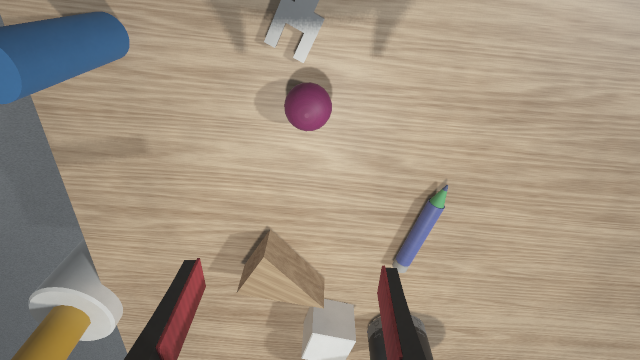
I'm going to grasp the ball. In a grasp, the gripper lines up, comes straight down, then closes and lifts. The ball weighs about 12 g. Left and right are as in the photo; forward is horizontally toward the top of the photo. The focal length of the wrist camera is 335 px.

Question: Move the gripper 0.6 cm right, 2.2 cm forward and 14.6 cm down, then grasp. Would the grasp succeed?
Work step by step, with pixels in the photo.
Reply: Open fingertips: (271, 97) and (364, 100)
Their height above the table: 1.1 cm
Way in: clear.
The fingers overlap it by 2.3 cm from their tips.
Width at the pads: 3.3 cm
Once gripped, the pads press on it head-on.
Weight: about 12 g
Center of mass: (308, 107), 0.4 cm horizontally from the middle of where it's gripped
The pads can hold that.
Answer: Yes.

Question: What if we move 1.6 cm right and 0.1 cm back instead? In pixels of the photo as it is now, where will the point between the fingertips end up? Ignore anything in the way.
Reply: (332, 278)

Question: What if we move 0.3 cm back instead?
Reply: (291, 281)
